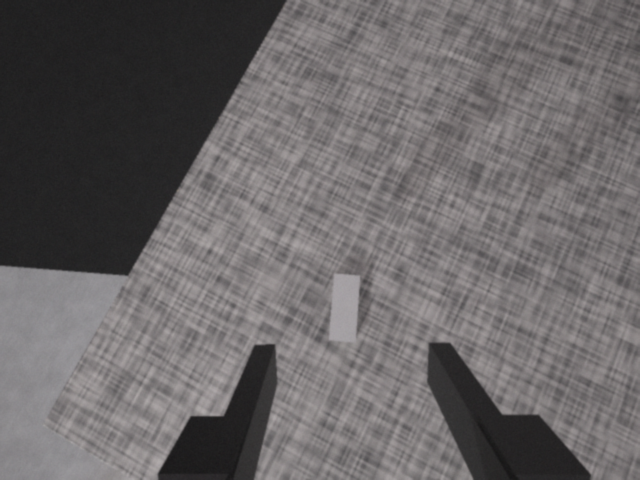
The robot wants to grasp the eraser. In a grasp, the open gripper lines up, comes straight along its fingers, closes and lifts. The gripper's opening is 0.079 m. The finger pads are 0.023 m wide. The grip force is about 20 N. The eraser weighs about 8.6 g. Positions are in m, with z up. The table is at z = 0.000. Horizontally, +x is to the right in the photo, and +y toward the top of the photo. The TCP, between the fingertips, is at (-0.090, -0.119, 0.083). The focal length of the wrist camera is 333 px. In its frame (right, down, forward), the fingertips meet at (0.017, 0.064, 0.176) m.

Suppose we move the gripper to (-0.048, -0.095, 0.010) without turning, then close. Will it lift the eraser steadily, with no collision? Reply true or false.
false

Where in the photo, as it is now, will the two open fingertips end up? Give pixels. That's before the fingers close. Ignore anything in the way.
(348, 309) and (454, 307)

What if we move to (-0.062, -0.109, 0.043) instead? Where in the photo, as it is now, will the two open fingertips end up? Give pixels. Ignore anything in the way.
(330, 334) and (452, 333)
